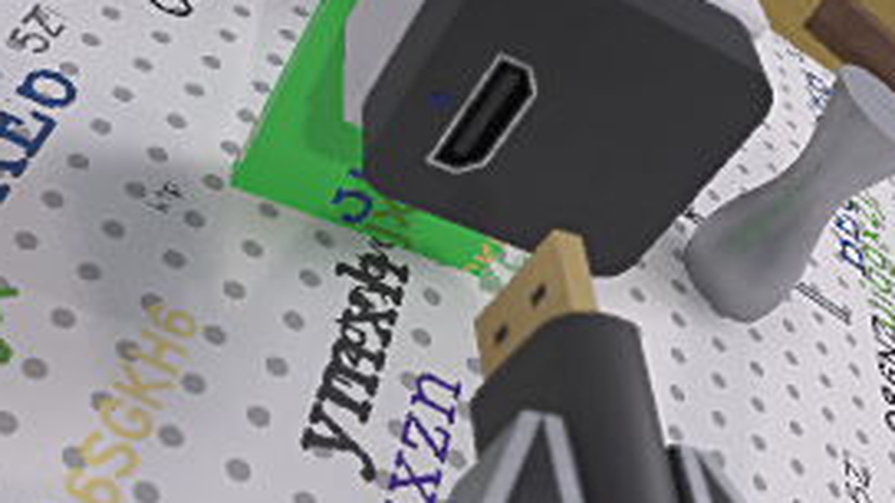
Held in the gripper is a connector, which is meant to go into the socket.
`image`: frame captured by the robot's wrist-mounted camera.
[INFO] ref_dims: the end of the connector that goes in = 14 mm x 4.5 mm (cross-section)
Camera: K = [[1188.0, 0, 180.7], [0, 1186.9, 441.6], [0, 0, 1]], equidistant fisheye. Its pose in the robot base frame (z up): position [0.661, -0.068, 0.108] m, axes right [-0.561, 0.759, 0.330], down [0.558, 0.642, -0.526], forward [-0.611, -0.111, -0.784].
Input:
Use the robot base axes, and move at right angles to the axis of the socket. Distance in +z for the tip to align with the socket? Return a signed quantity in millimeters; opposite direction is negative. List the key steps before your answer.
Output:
Move right ≈ -2.6 mm, along [-0.40, 0.71, 0.58]
Move away from the camera ≈ -1.9 mm, along [-0.29, 0.51, -0.81]
z: -2.6 × 0.58 + -1.9 × -0.81 = 0.0 mm
=> 0.0

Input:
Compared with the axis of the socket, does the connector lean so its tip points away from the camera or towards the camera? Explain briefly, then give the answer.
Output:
If it were straight, the connector would be seen about 46° from end-on
It's seen about 55° from end-on
Its rear end leans 55 - 46 = 9° away from the camera, so its tip points towards the camera
=> Towards

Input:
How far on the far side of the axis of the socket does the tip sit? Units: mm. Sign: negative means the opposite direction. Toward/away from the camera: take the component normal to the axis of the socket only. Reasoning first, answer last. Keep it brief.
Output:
Tip at (533, 279), socket at (486, 119)
Gap along the axis ≈ 20.8 mm
Pushed straight in, it lands at (514, 131)
Its miss has a component of 15.2 px away from the camera
Scale that way ≈ 7.87 px/mm
Offset = 15.2 / 7.87 = 1.9 mm
=> 1.9

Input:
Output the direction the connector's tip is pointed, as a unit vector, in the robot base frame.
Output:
[-0.78, -0.62, 0.08]

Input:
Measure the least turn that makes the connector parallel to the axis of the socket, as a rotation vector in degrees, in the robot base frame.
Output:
[2, -4, -9]

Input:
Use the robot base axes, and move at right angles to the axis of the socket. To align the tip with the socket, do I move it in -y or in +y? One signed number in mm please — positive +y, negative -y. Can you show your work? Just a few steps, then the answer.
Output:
Move right ≈ -2.6 mm, along [-0.40, 0.71, 0.58]
Move away from the camera ≈ -1.9 mm, along [-0.29, 0.51, -0.81]
y: -2.6 × 0.71 + -1.9 × 0.51 = -2.8 mm
=> -2.8

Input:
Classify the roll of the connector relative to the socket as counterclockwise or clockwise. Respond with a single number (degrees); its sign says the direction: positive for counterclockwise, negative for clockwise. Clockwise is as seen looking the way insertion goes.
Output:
2

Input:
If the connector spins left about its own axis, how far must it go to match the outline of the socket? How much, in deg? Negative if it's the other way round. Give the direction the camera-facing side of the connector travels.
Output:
-2

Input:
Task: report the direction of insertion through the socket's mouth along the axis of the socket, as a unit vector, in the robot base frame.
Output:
[-0.87, -0.49, 0.00]
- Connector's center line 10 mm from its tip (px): (552, 377)
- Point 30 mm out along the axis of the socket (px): (509, 347)
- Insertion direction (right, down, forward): [0.11, -0.80, 0.59]
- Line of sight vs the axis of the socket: 38°
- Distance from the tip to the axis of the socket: 3.2 mm
